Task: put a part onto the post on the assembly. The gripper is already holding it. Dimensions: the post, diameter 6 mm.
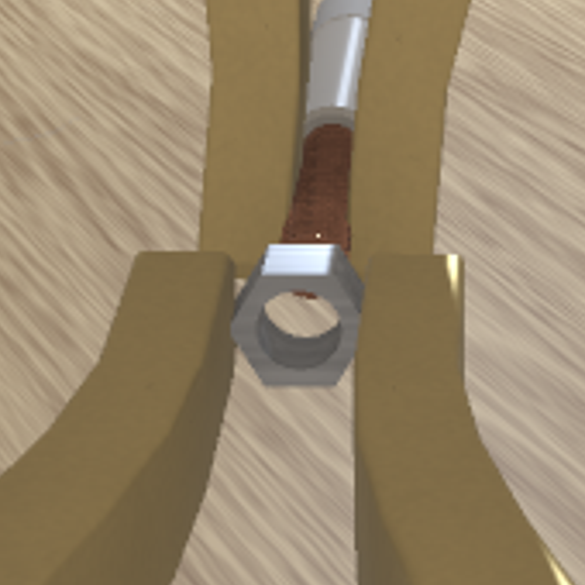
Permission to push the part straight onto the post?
Yes. It's lined up and straight, so guide it straight on.
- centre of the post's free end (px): (310, 267)
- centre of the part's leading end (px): (305, 298)
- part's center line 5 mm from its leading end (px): (299, 329)
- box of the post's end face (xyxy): [276, 235, 345, 299]
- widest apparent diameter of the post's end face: 70 px
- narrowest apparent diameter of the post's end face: 65 px
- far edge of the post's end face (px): (304, 299)
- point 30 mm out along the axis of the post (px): (272, 471)
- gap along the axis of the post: 5.3 mm
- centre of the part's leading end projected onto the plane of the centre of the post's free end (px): (310, 267)
